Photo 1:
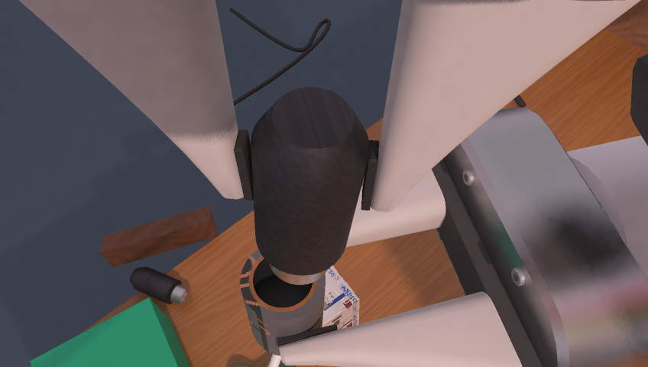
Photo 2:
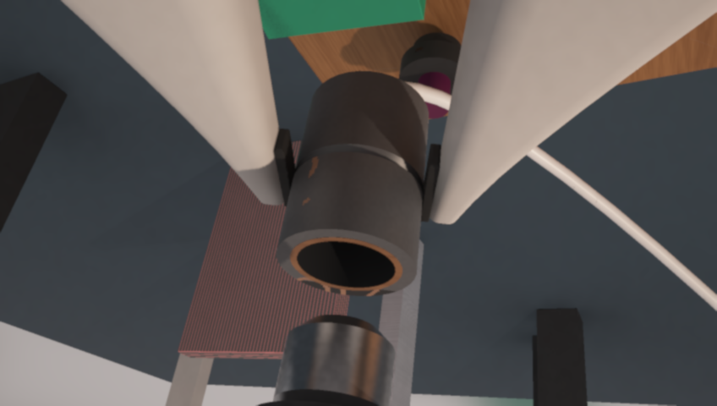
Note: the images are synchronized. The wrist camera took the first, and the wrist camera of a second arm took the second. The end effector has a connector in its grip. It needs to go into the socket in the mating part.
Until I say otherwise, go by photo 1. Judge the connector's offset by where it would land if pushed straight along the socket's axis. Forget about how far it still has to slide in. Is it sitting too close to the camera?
Yes
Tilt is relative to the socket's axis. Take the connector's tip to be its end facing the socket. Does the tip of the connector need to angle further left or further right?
Further right
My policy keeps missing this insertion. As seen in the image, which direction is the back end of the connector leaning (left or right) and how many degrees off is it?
Right, 3 degrees
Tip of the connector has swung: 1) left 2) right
1
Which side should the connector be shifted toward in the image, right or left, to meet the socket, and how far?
Left, 4.6 mm
